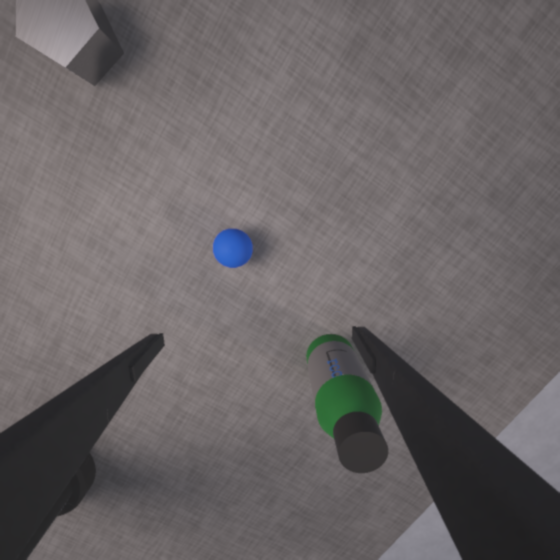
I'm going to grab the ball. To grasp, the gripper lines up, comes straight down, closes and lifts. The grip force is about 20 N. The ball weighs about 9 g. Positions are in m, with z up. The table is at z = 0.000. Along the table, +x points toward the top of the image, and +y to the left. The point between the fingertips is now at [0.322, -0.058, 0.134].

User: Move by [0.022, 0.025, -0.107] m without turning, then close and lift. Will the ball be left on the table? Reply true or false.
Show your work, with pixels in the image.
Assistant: Open fingertips: [182, 247] and [285, 243]
Their height above the table: 0.026 m
Way in: clear.
The fingers overlap it by 0.004 m from their tips.
They meet a corner or a slope.
That's too steep for friction to hold.
Answer: true
